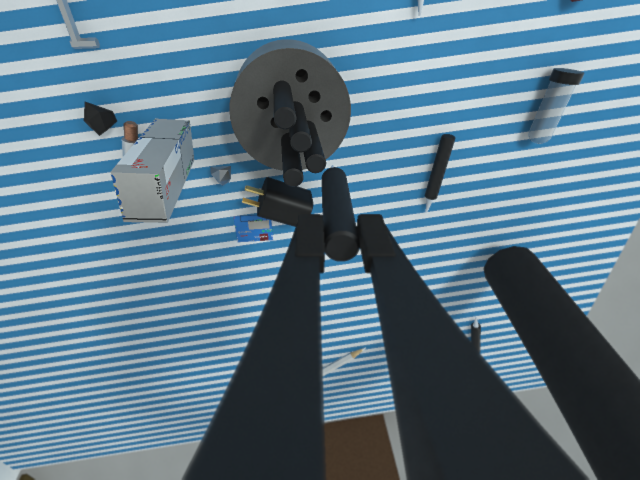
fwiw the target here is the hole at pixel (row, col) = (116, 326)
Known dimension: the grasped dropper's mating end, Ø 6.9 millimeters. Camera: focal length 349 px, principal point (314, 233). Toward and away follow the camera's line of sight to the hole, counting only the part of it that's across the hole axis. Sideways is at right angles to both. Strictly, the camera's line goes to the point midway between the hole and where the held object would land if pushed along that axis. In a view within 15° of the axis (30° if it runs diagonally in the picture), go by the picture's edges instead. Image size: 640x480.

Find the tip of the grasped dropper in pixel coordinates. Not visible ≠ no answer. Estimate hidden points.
(332, 166)
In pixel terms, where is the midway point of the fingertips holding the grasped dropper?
(339, 222)
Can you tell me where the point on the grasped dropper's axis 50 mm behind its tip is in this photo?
(337, 208)
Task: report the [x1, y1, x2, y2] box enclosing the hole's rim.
[320, 110, 331, 121]
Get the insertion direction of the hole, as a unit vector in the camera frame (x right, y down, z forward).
[-0.10, -0.58, 0.81]
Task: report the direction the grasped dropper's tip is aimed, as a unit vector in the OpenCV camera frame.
[0.01, -0.51, 0.86]
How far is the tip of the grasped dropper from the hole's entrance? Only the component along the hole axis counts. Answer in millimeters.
82.7 mm
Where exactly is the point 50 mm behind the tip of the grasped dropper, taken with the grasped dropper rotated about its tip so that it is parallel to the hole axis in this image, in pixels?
(349, 218)
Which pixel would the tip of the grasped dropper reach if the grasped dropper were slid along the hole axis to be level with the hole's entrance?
(316, 116)
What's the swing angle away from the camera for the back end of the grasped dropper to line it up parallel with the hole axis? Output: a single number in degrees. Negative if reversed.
7
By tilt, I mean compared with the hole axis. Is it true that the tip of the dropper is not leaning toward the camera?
Yes
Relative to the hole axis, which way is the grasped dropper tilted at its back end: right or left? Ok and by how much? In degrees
Left, 4°
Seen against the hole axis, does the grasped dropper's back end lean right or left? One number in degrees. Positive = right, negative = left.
-4
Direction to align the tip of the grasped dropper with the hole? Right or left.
Right
